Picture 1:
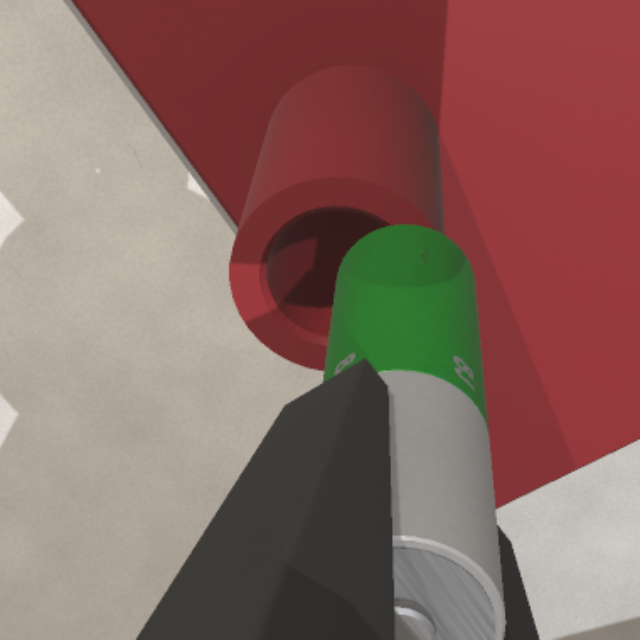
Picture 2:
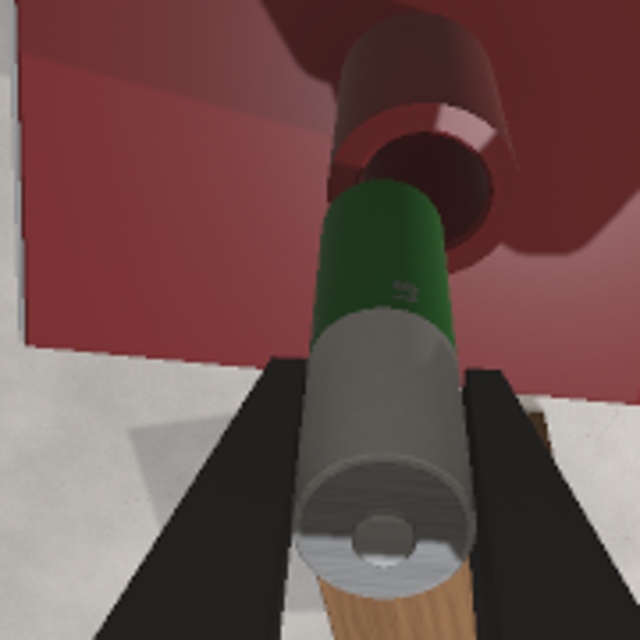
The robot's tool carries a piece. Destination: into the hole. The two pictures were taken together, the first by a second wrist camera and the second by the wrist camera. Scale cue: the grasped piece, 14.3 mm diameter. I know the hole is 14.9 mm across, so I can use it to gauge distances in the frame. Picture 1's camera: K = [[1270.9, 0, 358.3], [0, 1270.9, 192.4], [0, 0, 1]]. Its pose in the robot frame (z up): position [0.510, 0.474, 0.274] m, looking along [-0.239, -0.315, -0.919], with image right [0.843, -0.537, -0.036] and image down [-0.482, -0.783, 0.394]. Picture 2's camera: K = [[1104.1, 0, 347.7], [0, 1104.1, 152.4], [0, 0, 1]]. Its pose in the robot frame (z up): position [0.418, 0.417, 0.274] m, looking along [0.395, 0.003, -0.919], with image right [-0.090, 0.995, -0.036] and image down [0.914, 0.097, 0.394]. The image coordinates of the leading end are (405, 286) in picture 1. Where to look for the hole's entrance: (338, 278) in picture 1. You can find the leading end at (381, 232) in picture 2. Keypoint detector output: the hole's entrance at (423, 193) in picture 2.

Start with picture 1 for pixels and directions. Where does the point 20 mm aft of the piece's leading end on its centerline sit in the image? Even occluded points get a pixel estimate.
(403, 388)
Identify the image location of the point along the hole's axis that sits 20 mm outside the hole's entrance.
(326, 381)
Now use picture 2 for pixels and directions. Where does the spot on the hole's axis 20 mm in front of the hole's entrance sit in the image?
(428, 279)
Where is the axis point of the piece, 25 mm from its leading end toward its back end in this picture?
(382, 350)
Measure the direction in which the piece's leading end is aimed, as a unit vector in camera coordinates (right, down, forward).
[0.02, -0.39, 0.92]
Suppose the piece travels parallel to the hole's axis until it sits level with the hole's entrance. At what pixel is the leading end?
(381, 231)
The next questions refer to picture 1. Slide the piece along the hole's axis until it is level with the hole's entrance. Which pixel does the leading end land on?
(405, 285)
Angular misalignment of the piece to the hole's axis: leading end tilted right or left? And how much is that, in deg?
0°
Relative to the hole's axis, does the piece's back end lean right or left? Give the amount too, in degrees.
0°
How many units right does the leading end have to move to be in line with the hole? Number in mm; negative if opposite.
-7.0
